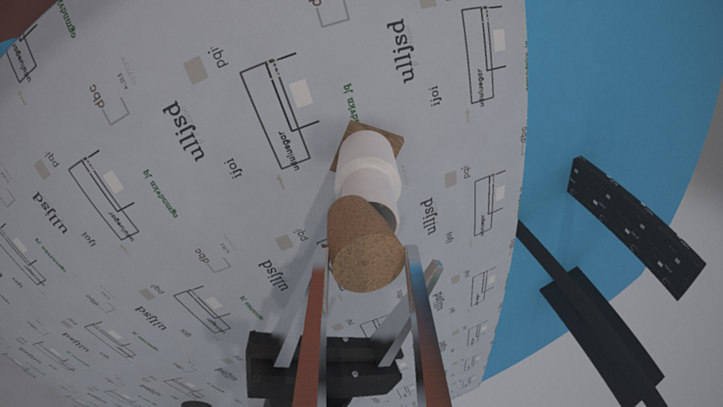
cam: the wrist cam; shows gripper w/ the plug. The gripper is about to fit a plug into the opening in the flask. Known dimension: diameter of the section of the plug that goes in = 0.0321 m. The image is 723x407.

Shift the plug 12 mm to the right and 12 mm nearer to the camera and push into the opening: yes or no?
No. That move goes the wrong way. Tilt the plug's rear end 13 degrees to the left, pivoting on its leading end. Move the plug 12 mm to the right and 12 mm further from the camera. Then guide it straight in.
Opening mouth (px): (369, 225)
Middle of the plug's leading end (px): (349, 215)
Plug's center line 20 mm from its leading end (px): (357, 235)
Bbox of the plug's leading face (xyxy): [327, 195, 371, 233]
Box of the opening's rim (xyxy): [342, 201, 396, 246]
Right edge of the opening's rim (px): (396, 225)
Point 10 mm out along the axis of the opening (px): (370, 234)
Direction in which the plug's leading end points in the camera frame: [-0.25, -0.49, 0.83]
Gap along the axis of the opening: 8 mm
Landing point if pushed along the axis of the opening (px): (349, 207)
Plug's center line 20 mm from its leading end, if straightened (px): (348, 235)
